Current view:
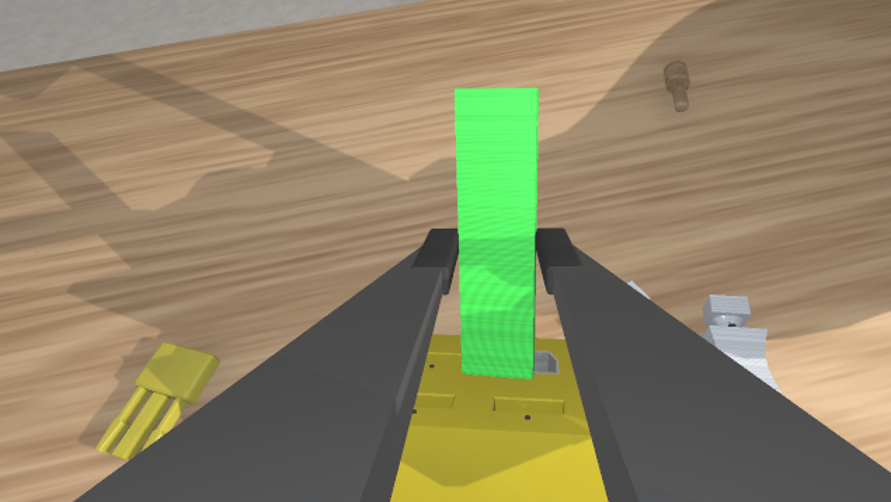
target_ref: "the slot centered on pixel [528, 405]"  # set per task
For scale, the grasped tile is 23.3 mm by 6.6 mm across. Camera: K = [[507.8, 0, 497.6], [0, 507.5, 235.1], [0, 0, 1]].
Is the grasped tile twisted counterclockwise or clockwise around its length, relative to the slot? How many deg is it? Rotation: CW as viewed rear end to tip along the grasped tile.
clockwise, 4 degrees

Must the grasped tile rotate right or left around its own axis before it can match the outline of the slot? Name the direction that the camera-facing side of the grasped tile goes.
right

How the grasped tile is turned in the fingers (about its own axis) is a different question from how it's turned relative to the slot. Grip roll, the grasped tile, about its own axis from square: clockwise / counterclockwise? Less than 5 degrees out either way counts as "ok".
clockwise

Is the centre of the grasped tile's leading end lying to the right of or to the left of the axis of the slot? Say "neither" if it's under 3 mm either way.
left

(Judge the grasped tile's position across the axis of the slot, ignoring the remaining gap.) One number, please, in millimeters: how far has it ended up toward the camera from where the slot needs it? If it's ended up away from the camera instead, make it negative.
+2 mm

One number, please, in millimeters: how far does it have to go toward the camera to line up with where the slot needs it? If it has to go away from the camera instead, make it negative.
-2 mm

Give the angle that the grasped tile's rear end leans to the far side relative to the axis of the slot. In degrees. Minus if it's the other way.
2

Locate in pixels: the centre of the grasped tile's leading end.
[498, 372]

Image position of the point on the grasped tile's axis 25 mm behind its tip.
[498, 302]

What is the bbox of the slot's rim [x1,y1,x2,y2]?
[493, 397, 563, 413]

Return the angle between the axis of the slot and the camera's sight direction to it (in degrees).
54 degrees

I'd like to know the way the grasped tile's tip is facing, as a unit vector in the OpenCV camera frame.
[0.01, 0.96, 0.26]

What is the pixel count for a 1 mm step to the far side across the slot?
1.8

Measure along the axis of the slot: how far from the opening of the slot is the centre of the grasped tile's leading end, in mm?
14 mm

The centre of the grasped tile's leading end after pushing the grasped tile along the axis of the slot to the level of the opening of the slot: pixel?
[498, 408]

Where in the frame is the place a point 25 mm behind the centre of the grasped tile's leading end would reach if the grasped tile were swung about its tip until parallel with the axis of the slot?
[497, 303]
